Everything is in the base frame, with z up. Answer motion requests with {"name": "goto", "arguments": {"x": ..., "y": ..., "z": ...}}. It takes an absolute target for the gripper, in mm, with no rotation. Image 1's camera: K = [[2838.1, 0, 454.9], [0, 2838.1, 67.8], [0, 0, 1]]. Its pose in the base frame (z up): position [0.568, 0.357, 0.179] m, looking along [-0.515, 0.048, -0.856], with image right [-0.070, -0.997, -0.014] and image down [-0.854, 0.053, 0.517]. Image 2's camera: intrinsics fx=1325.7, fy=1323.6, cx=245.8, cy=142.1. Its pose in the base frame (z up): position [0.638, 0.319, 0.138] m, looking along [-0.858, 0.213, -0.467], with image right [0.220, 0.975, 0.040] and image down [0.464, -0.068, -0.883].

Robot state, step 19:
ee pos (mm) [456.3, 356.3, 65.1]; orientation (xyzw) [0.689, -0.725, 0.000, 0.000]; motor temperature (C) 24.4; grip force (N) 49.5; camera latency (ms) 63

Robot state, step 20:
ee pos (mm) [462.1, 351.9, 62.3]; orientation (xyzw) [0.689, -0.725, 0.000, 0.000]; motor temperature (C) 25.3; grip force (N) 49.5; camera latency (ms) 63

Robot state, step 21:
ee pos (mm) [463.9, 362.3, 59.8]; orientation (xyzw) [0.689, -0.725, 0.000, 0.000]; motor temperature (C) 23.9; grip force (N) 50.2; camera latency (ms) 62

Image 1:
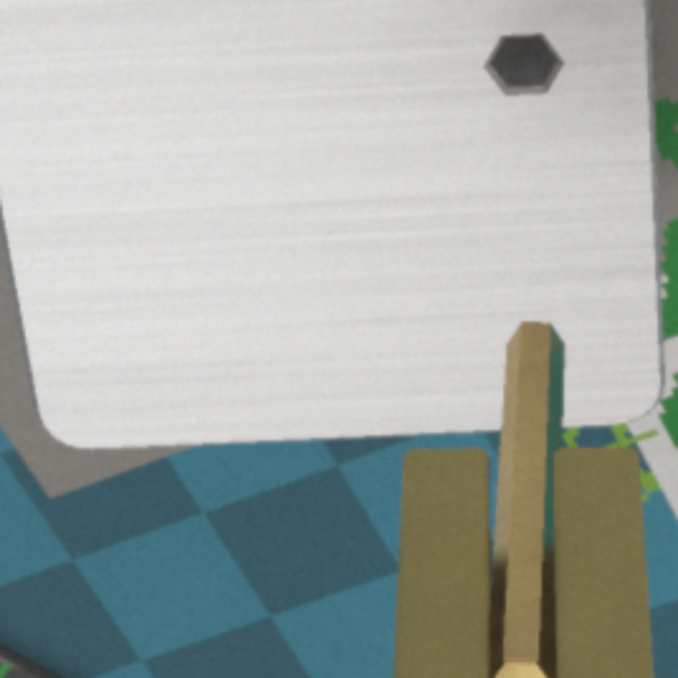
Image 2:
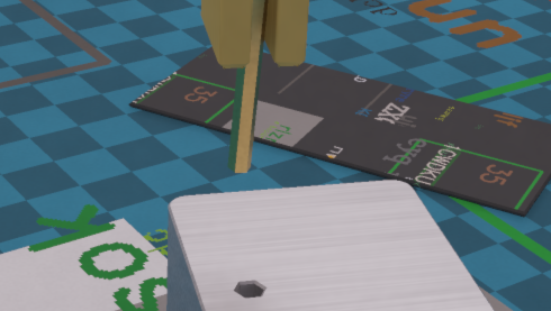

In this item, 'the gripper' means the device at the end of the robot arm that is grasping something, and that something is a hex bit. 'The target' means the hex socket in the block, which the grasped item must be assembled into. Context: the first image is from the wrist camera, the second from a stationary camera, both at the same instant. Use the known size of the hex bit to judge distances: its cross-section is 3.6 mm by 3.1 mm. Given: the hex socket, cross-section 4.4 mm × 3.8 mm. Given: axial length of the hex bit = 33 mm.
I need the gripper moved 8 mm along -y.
{"name": "goto", "arguments": {"x": 463.9, "y": 354.3, "z": 59.8}}
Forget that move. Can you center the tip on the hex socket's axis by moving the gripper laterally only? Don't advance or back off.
{"name": "goto", "arguments": {"x": 474.5, "y": 362.3, "z": 59.8}}
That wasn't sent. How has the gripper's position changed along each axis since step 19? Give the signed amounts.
[7.6, 6.0, -5.3]
